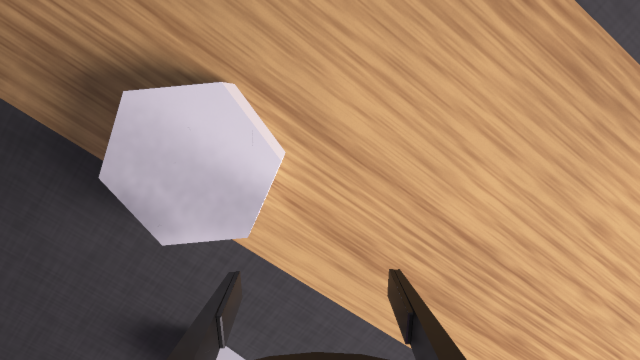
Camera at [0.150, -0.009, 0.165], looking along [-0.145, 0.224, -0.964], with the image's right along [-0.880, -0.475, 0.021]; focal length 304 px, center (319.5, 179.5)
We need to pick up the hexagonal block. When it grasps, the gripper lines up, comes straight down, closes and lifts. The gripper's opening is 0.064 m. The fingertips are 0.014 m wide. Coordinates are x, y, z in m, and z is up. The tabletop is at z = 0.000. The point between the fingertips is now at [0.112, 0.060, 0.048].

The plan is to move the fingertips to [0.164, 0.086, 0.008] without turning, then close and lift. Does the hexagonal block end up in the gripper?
No

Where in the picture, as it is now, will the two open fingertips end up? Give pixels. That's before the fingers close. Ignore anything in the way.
[151, 239] and [267, 237]
